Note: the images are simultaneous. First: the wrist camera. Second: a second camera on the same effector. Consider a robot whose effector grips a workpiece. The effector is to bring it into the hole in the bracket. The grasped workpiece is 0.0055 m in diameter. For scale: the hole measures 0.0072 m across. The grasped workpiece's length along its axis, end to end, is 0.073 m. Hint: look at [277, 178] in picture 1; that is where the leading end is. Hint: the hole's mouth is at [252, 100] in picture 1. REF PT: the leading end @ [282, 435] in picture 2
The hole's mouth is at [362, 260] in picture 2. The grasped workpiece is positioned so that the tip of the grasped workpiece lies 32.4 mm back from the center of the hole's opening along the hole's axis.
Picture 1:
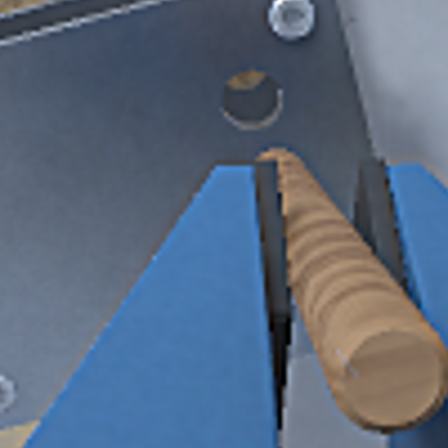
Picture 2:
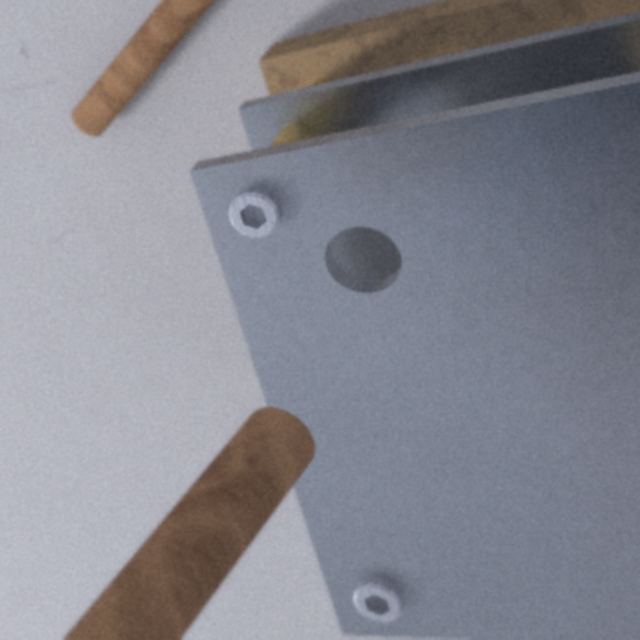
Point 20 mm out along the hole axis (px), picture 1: [265, 147]
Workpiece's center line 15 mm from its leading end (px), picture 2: [194, 547]
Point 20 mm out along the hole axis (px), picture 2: [322, 359]
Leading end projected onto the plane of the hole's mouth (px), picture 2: [356, 258]
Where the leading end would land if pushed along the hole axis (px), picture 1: [253, 95]

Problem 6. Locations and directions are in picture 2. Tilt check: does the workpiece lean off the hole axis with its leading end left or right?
Right

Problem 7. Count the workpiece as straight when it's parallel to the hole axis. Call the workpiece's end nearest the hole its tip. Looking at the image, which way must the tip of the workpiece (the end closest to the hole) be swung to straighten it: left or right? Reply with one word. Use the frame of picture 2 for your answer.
left

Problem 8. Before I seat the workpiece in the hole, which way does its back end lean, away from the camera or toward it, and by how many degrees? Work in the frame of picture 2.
Away from the camera, by 4 degrees.

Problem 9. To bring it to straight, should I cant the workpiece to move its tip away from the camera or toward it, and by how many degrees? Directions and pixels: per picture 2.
Tip away from the camera, 4°

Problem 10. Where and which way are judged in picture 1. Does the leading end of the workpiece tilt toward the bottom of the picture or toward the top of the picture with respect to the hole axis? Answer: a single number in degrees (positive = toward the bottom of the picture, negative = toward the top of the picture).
10
